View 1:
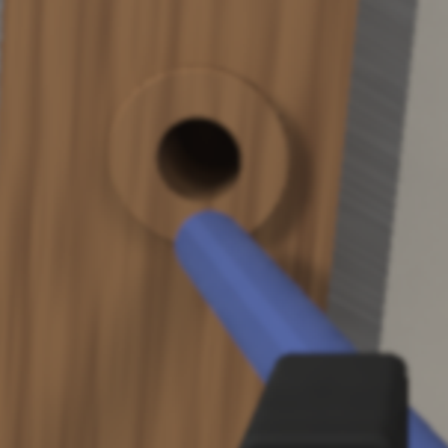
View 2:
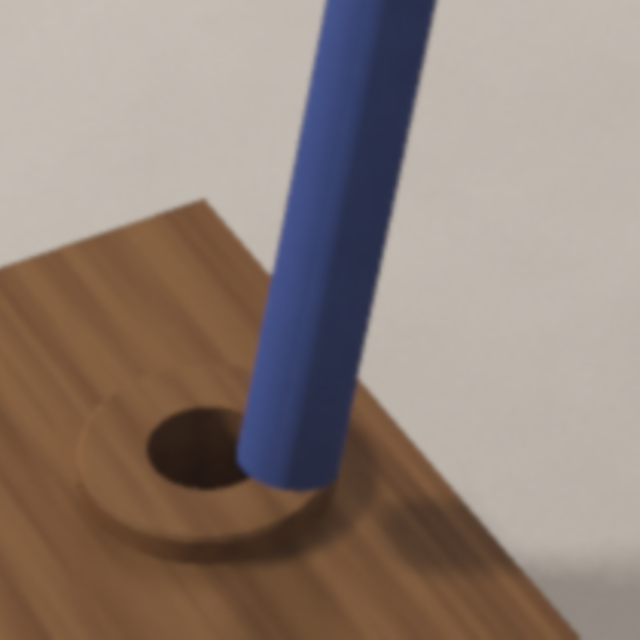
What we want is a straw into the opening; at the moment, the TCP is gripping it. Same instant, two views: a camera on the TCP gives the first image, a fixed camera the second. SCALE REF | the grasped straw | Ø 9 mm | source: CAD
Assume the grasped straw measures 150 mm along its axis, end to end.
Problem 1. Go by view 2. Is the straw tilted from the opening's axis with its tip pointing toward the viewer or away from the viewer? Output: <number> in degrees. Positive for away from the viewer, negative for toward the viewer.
-8
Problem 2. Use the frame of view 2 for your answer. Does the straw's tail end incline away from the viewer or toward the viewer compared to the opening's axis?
Away
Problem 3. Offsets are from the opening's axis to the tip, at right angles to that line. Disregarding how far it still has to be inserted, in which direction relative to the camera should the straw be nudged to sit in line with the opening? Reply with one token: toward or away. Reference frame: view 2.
away
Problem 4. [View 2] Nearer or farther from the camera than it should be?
nearer
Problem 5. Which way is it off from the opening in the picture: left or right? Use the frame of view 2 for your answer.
Right
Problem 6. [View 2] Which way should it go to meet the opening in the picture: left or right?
Left
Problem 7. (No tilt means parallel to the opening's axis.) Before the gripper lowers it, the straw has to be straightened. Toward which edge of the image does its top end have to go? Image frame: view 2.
Left
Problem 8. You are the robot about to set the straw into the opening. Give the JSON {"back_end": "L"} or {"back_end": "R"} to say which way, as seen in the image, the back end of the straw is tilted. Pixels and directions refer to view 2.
{"back_end": "R"}
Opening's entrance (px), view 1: (199, 159)
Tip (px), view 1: (210, 245)
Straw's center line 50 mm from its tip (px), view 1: (274, 323)
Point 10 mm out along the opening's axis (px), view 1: (192, 171)
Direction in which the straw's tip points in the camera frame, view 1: [-0.26, -0.31, 0.91]
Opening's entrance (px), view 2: (207, 447)
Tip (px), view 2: (288, 460)
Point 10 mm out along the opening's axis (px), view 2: (207, 362)
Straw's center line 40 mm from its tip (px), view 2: (369, 61)
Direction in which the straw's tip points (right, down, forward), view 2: [-0.18, 0.90, 0.41]
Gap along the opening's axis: 5.3 mm
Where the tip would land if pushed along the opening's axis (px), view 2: (287, 505)
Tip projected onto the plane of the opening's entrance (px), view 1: (213, 238)
